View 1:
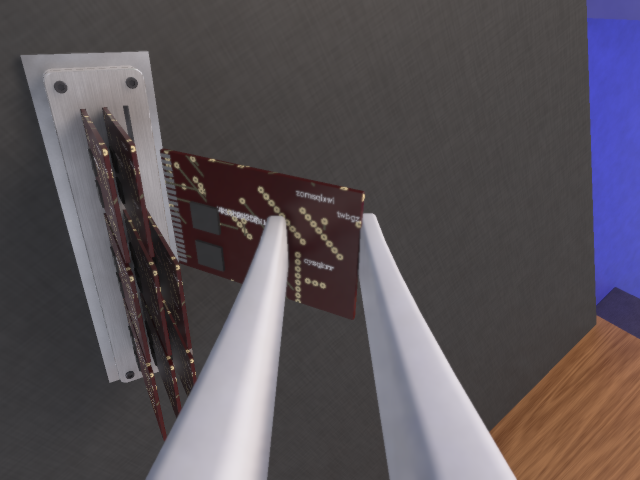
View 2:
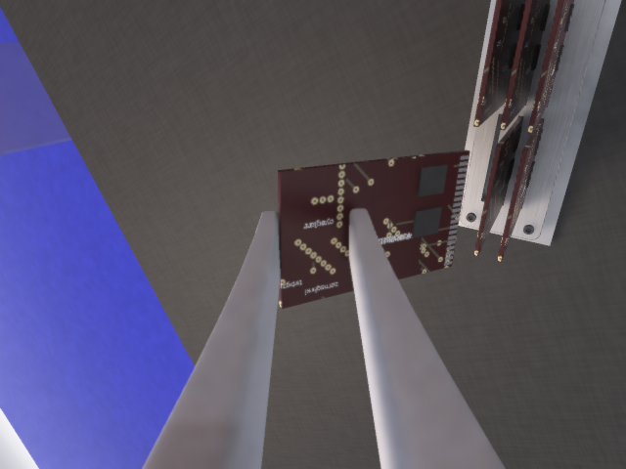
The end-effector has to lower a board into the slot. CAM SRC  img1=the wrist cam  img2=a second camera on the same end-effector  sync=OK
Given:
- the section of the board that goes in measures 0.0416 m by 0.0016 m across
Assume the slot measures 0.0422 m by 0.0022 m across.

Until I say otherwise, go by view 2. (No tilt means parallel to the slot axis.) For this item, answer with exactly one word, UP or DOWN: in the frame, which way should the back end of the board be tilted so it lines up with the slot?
DOWN
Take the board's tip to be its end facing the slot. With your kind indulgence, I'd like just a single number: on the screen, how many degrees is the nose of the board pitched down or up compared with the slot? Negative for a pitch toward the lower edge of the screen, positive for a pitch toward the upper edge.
-1.9°
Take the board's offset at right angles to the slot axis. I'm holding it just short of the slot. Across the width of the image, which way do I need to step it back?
To the left.
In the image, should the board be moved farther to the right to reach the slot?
No
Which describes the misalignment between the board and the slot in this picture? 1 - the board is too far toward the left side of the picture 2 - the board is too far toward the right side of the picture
2
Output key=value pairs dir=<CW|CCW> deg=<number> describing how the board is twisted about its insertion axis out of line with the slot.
dir=CCW deg=2.4
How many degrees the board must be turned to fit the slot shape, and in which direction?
2.4° clockwise
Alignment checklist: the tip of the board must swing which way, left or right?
left
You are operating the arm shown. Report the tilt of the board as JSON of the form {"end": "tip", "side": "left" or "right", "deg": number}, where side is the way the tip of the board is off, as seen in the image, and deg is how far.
{"end": "tip", "side": "right", "deg": 33.6}
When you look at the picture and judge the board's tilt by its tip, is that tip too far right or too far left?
The tip is too far right.
